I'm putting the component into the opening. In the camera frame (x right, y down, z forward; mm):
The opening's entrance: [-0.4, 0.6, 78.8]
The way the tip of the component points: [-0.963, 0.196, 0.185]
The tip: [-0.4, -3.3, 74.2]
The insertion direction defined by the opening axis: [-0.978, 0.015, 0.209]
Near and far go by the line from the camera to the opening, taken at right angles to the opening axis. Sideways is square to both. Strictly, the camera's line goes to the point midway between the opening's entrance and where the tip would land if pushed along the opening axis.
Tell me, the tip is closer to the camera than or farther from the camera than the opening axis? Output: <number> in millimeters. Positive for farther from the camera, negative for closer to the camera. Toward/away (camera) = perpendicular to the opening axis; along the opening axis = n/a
-4.4
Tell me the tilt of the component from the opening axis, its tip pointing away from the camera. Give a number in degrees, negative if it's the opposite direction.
-1
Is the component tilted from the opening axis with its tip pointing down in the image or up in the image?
down
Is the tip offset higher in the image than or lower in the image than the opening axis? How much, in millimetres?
higher, 4.0 mm
